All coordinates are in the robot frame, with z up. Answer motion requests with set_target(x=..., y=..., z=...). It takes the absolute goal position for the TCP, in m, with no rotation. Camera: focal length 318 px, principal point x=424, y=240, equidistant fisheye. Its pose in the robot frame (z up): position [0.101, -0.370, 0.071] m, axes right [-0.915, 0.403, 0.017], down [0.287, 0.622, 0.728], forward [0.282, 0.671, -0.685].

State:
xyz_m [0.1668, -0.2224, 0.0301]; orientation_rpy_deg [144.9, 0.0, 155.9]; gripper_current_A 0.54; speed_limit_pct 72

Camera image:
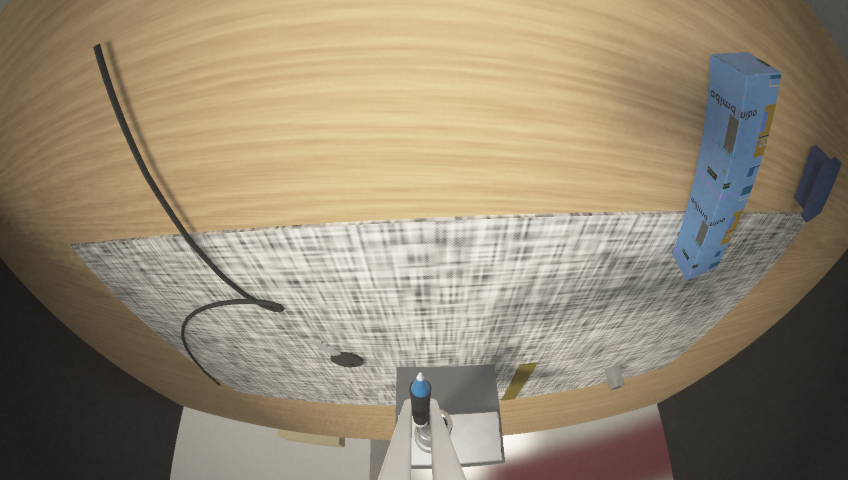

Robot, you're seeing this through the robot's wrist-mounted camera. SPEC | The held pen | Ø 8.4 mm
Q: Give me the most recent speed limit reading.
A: 72%
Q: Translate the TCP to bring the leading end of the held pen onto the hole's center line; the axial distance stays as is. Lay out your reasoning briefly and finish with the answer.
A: Now at [0.1668, -0.2224, 0.0301]
Move by [-0.0074, 0.0033, 0.0006]
x: 0.1668 - 0.0074 = 0.1594
y: -0.2224 + 0.0033 = -0.2191
z: 0.0301 + 0.0006 = 0.0307
Answer: set_target(x=0.1594, y=-0.2191, z=0.0307)
